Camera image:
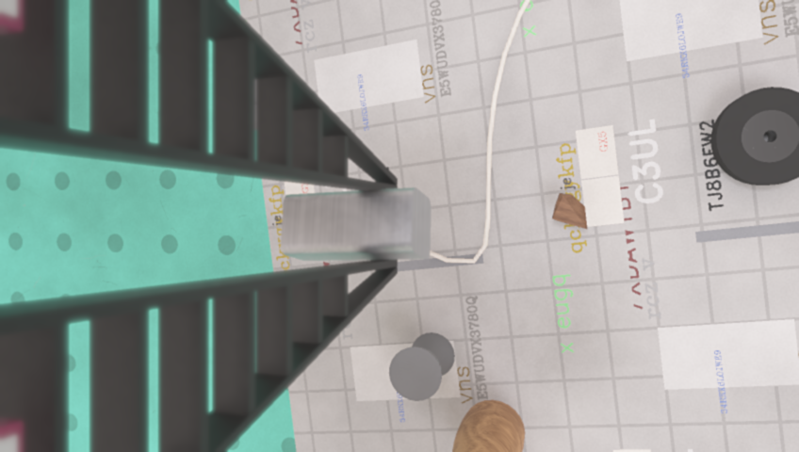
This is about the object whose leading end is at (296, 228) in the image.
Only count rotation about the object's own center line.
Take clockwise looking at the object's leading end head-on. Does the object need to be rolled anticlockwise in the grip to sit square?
no
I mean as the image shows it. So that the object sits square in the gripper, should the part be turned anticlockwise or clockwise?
anticlockwise
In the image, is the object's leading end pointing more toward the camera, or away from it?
away
